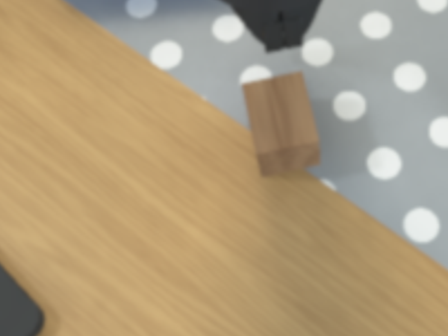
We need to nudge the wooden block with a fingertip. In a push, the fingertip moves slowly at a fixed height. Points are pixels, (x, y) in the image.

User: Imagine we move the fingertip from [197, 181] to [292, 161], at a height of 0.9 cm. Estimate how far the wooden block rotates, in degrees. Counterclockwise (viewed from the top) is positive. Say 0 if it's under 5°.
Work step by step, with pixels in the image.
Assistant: In the image, it goes mostly right.
The center of mass is at [281, 124]. Projected to the push's height, it's at [282, 129].
The push's line passes below the center of mass.
Pushing right, below the center of mass, turns it counterclockwise.
Answer: 56
